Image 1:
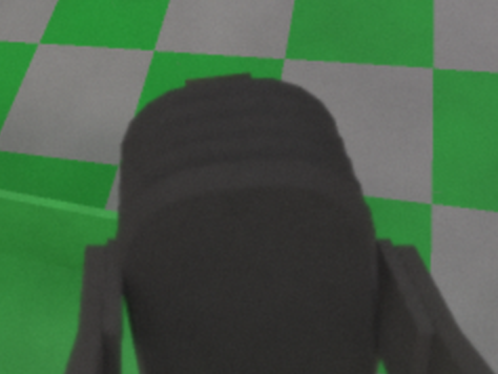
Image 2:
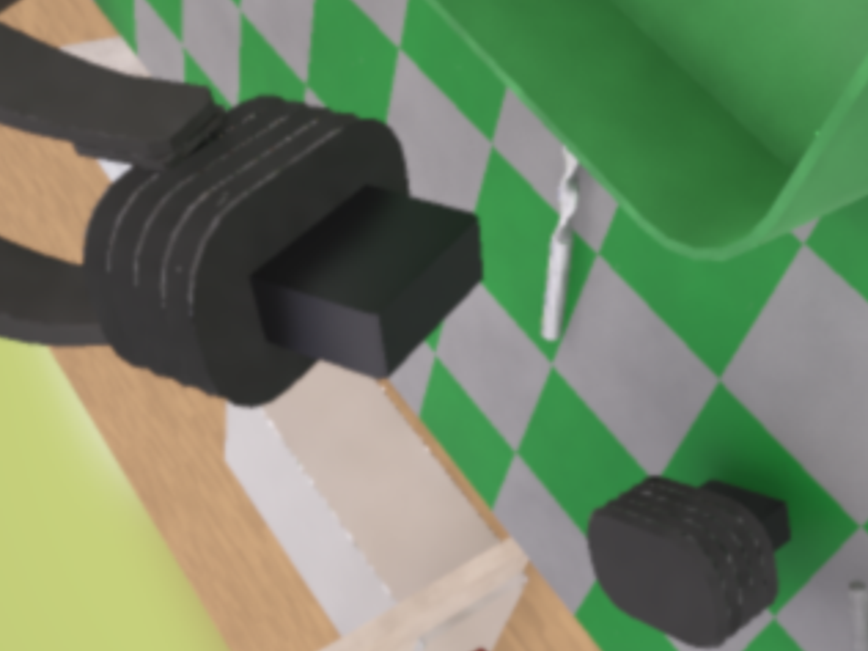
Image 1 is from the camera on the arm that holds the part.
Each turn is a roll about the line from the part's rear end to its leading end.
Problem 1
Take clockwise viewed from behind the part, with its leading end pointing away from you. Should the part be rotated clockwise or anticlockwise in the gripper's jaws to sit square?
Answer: clockwise

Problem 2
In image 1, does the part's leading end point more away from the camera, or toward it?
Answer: away
